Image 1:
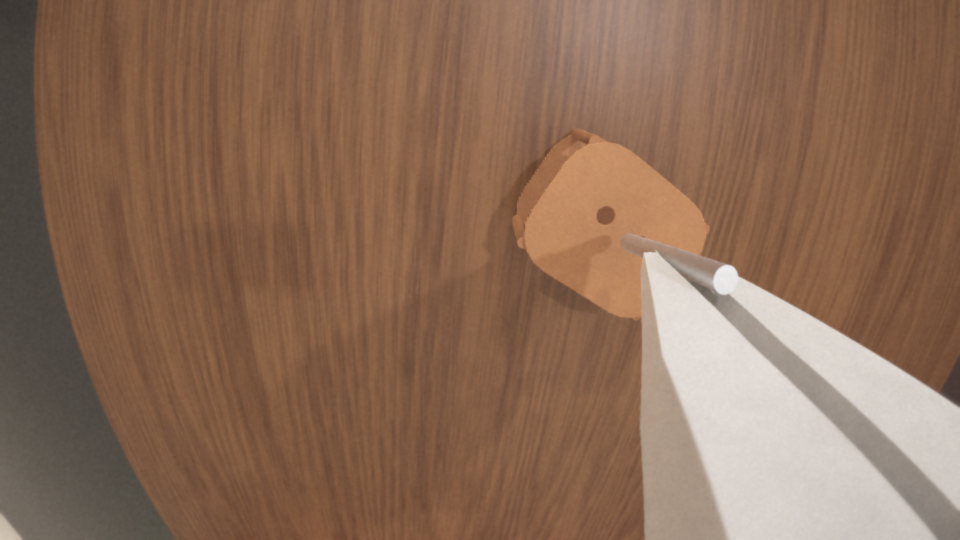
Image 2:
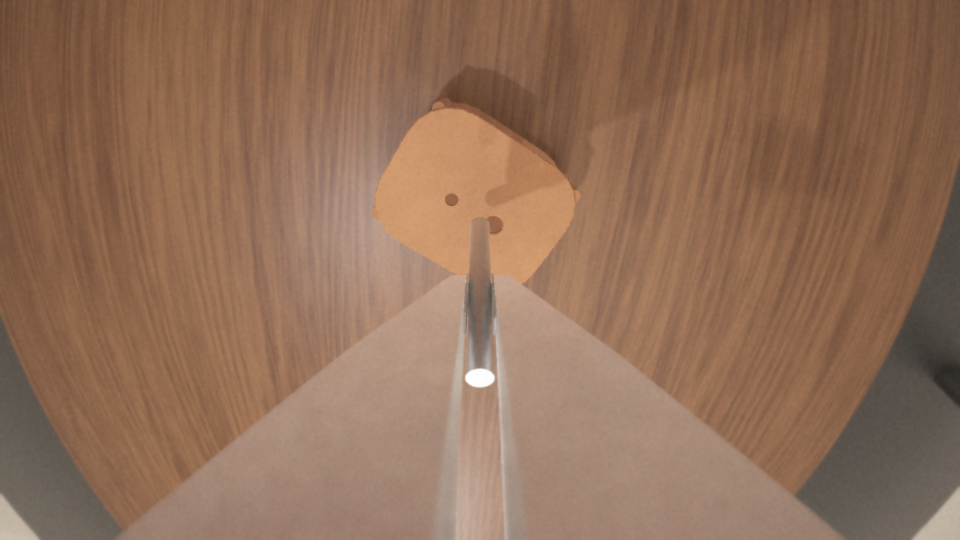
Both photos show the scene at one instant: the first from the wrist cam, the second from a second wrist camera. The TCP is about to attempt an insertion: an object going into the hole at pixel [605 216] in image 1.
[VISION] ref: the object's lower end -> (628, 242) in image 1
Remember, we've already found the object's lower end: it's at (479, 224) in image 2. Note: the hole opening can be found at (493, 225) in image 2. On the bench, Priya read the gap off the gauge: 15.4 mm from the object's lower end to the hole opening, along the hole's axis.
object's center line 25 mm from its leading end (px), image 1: (654, 251)
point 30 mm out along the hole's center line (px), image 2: (495, 254)
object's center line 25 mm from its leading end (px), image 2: (479, 266)
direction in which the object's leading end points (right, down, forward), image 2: [0.00, -0.61, 0.79]
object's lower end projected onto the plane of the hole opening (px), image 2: (480, 211)
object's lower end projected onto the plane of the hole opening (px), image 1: (616, 229)

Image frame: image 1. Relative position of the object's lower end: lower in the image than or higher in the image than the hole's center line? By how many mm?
5.5 mm lower

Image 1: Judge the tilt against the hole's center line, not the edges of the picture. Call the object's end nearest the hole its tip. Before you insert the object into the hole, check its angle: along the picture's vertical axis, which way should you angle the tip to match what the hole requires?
Up

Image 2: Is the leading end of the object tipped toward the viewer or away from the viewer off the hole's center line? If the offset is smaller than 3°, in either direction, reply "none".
toward

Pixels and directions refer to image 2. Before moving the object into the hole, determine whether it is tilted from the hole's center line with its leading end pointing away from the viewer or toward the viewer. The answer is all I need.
toward
